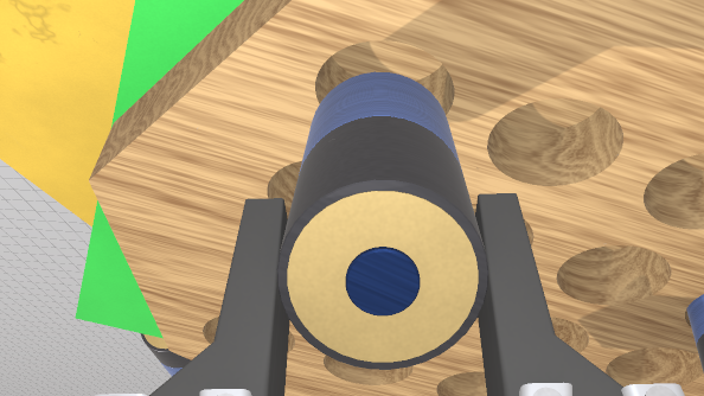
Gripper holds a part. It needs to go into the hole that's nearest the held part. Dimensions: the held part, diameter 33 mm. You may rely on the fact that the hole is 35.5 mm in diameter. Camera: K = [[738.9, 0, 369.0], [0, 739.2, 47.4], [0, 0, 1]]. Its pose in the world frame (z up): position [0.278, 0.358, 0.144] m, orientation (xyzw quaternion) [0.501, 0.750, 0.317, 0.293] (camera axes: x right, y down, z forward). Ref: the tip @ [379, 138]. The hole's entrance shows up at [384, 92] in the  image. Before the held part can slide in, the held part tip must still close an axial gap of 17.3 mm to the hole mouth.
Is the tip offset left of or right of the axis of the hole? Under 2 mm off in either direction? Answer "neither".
neither
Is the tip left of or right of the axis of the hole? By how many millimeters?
0.2 mm left
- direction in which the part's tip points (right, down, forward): [0.01, -0.24, 0.97]
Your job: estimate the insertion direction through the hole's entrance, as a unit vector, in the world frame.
[0.16, 0.00, -0.99]
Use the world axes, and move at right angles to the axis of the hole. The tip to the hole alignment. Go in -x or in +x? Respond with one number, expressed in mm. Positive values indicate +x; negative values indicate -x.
+1.9
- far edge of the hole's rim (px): [380, 138]
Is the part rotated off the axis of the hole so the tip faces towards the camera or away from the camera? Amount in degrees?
28.5° away
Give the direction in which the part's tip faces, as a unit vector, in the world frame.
[0.60, 0.11, -0.79]
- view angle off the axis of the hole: 45.6°
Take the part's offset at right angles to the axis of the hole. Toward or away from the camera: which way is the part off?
Toward the camera
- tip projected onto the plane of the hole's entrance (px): [383, 86]
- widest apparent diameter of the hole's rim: 139 px
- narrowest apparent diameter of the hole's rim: 97 px
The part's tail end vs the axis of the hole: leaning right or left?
right
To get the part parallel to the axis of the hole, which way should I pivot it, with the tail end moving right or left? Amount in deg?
2.0° left
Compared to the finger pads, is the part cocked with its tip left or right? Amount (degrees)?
0.1° right
